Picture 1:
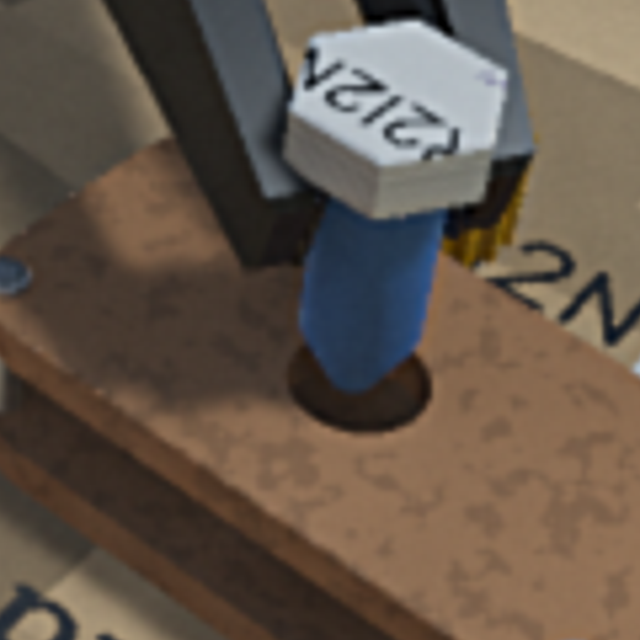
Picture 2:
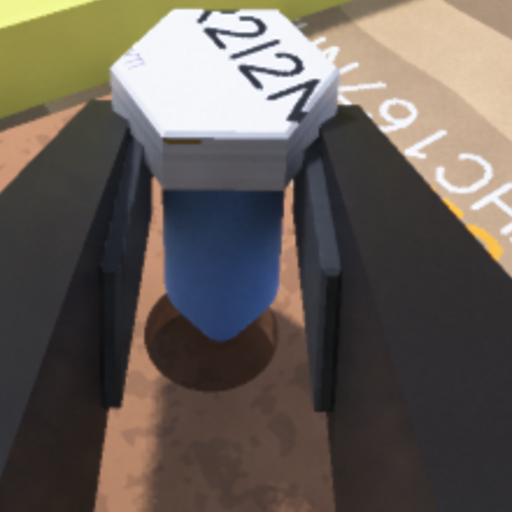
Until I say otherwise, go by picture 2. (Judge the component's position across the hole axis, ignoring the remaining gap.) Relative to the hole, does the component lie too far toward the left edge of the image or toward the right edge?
It lies too far toward the right edge.
